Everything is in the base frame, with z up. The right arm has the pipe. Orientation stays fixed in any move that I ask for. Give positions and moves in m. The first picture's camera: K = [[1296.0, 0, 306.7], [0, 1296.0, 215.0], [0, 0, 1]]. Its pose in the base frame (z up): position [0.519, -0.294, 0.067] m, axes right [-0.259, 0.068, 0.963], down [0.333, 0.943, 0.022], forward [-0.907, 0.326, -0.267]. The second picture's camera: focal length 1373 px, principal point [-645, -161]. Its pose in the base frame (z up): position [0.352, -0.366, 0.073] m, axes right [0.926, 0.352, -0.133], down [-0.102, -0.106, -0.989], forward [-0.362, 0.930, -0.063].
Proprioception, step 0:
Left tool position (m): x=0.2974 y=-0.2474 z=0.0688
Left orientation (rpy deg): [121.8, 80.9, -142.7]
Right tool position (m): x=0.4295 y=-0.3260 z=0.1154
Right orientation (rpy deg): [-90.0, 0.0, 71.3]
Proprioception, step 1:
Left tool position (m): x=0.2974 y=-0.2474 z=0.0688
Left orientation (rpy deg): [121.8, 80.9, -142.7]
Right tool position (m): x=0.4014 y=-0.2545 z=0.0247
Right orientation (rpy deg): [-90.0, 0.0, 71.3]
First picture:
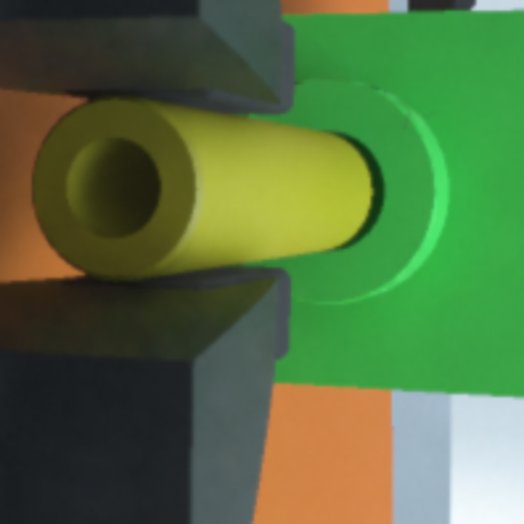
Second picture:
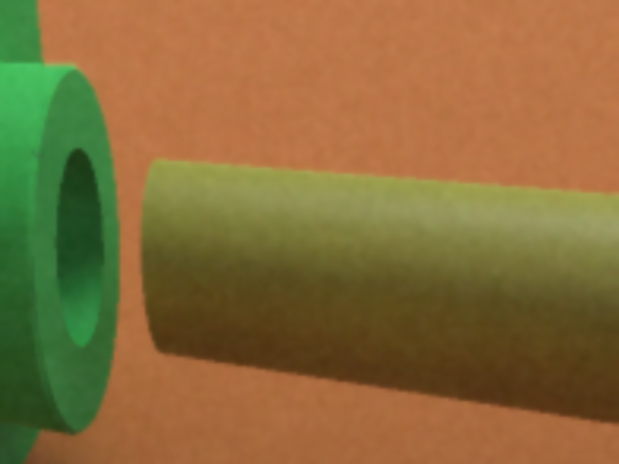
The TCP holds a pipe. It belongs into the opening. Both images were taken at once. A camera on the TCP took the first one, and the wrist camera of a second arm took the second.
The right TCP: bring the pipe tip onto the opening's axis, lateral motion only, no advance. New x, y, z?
x=0.4014 y=-0.2545 z=0.0248
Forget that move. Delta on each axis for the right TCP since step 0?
x=-0.0281 y=0.0715 z=-0.0907
